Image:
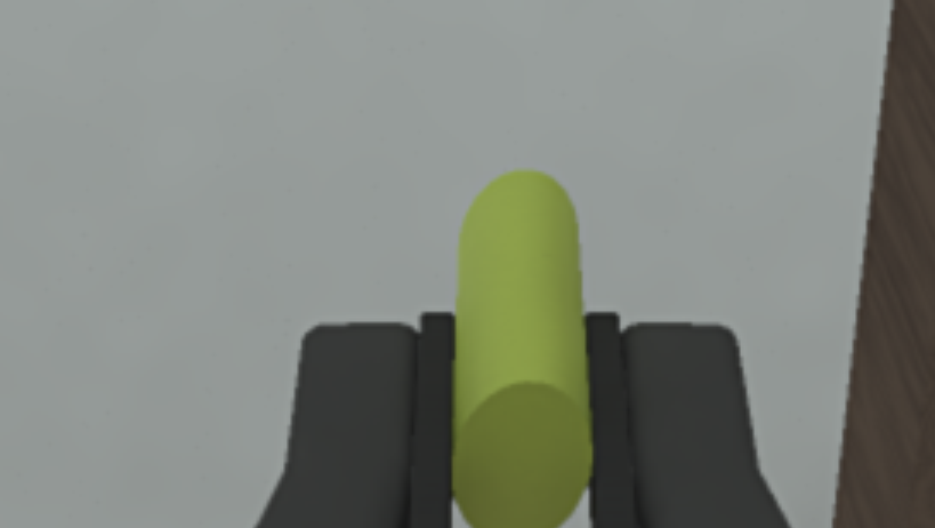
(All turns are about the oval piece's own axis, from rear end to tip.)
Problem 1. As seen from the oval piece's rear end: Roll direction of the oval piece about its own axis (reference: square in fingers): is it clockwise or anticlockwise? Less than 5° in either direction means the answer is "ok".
clockwise
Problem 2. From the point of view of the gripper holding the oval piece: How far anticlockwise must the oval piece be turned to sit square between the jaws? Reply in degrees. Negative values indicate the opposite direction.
+10.2
